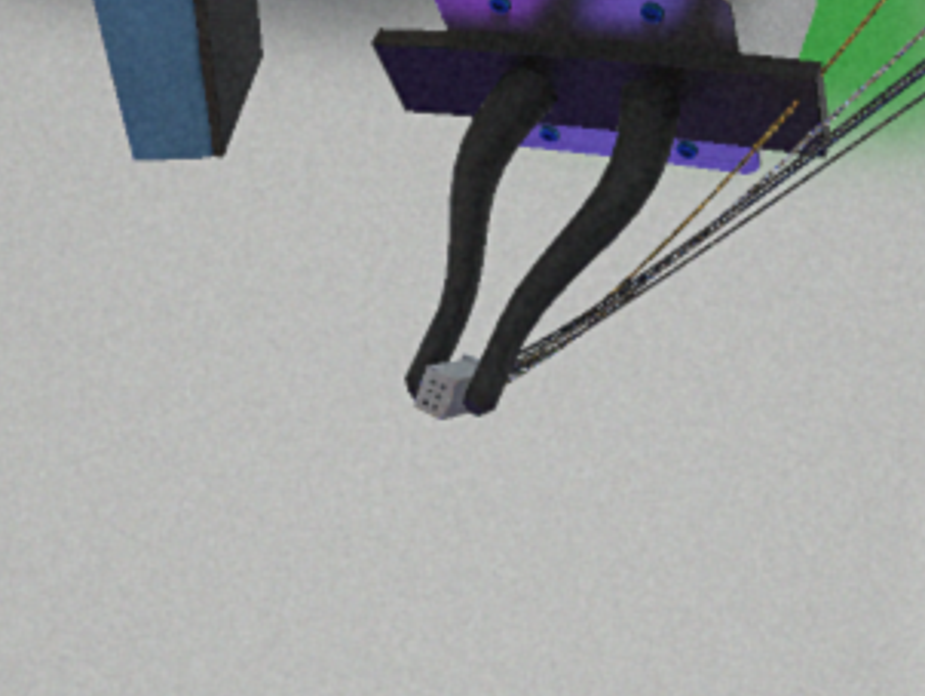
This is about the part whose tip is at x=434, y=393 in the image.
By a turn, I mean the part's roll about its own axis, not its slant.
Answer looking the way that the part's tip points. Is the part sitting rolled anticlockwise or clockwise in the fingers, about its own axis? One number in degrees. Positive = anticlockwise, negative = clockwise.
14
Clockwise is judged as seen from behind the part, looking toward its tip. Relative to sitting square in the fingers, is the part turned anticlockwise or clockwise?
Anticlockwise
